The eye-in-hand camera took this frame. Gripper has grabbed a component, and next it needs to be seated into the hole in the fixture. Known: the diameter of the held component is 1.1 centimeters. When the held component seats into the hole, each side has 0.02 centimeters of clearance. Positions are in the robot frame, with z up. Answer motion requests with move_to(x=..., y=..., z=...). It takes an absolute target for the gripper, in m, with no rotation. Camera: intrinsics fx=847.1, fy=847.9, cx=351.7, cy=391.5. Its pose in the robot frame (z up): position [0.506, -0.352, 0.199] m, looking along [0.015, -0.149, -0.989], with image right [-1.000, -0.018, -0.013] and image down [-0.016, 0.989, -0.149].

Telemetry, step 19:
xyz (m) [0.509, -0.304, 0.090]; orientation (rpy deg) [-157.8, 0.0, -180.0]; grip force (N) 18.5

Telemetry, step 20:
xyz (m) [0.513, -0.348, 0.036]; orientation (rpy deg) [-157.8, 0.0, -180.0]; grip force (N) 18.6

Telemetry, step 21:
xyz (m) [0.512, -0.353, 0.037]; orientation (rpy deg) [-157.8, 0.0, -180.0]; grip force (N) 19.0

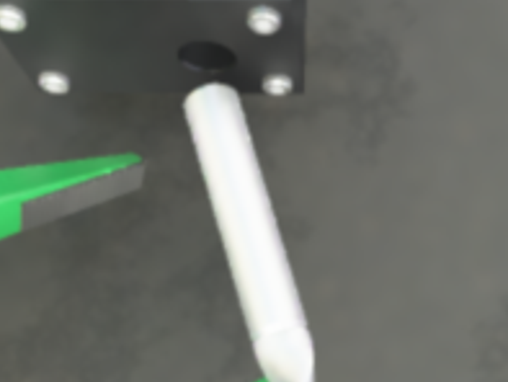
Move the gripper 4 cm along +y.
move_to(x=0.512, y=-0.313, z=0.037)
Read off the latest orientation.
[-157.8, 0.0, -180.0]
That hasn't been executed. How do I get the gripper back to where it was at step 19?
move_to(x=0.509, y=-0.304, z=0.090)
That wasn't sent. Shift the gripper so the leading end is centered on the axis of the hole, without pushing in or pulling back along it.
move_to(x=0.513, y=-0.353, z=0.037)
